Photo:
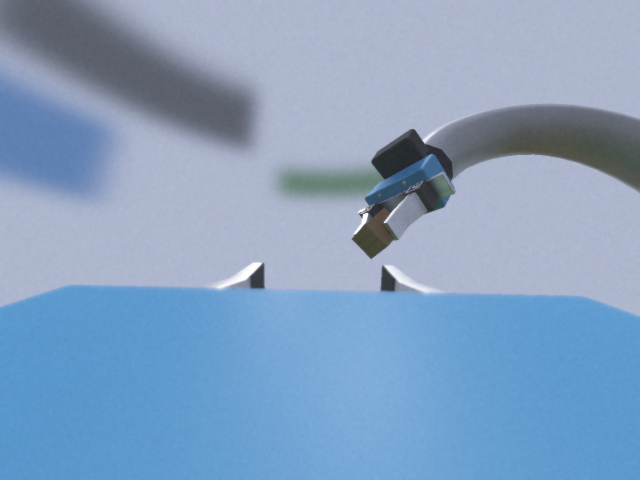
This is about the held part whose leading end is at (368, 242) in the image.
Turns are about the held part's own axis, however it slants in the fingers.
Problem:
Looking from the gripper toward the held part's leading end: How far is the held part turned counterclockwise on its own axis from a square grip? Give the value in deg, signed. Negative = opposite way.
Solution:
-18
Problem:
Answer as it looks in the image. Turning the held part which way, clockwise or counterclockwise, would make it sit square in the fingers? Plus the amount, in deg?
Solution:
clockwise, 18 degrees
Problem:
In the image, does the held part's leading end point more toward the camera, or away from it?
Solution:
toward
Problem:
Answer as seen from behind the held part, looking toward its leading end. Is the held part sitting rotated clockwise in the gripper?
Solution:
yes
